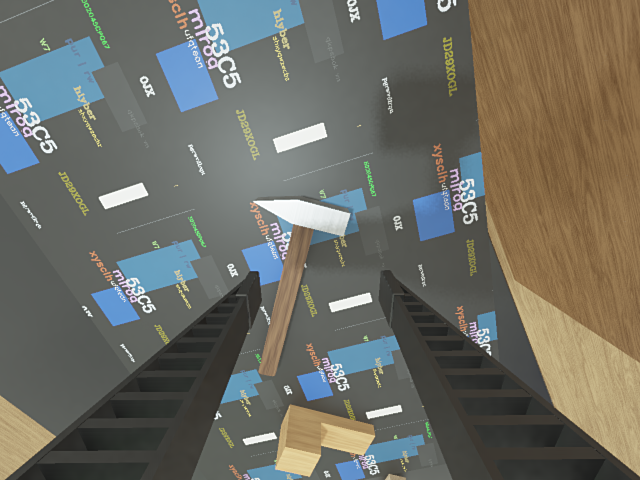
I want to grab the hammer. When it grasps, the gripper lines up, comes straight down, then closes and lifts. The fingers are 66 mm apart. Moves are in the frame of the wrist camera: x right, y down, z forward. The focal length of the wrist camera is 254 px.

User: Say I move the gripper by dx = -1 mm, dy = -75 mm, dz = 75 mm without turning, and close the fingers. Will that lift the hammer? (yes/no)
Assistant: no

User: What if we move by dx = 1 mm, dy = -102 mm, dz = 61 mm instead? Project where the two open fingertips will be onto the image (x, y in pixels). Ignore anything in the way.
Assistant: (279, 145) and (362, 144)

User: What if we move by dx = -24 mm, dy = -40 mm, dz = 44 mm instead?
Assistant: (242, 220) and (332, 220)
